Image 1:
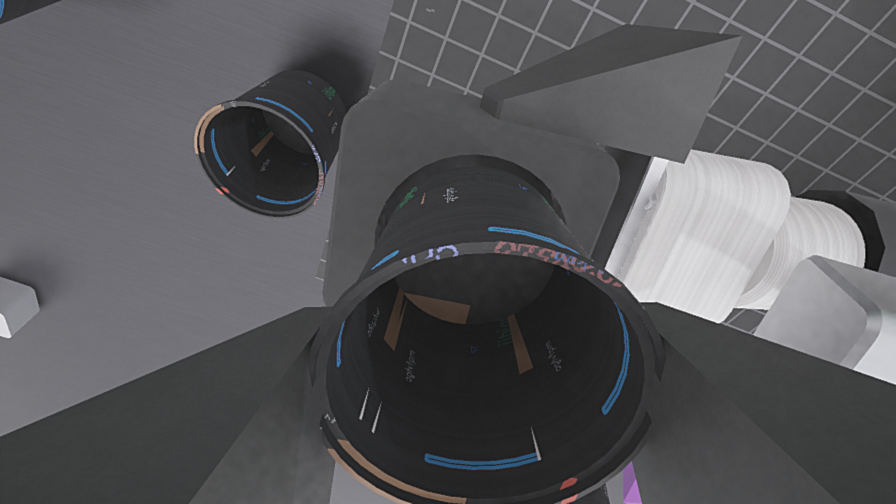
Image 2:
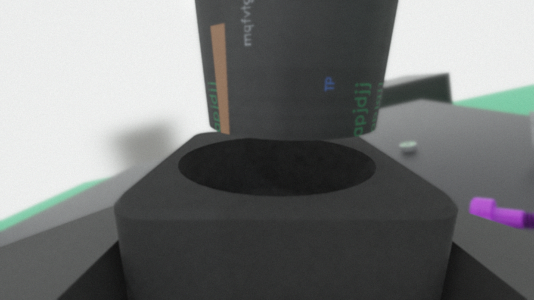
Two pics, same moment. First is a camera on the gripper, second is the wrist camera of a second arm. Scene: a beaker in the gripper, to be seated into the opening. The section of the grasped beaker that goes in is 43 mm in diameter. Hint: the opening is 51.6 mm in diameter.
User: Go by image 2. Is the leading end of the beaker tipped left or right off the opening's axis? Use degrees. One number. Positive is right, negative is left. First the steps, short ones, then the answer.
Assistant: Leading end at (290, 122)
20 mm back along its center line: (292, 43)
If it were straight, that would be at (292, 43)
The difference has a component of 0.2 px right
At about 4.02 px/mm, that's 0.2 / 4.02 = 0.0 mm
Its back end leans asin(0.0 / 20) = 0° that way
So: 0
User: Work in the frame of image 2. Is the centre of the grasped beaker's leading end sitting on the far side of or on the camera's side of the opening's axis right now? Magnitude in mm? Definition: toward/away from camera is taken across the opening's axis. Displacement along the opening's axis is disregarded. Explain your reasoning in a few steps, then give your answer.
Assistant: Image 2: leading end at (290, 122), opening at (275, 156)
Image 1: leading end at (472, 252), opening at (470, 250)
Let g be the gap along the axis, d the offset away from image 2's camera, and s the offset to the right in image 2
s ≈ 3.8 mm
In image 2 it looks 9.3 mm out along the axis: 0.96 g + 0.28 d - 0.01 s = 9.3
In image 1 it looks 0.3 mm across the axis (right is positive): -0.93 d + 0.36 s = 0.3
Solving: g = 9.4 mm, d = 1.1 mm
So: Far side, 1.1 mm
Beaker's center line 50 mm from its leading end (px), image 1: (484, 400)
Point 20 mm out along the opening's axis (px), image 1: (473, 288)
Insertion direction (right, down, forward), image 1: [0.01, -0.44, 0.90]
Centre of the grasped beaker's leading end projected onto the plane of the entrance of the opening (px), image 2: (289, 156)
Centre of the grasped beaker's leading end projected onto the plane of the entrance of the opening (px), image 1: (471, 236)
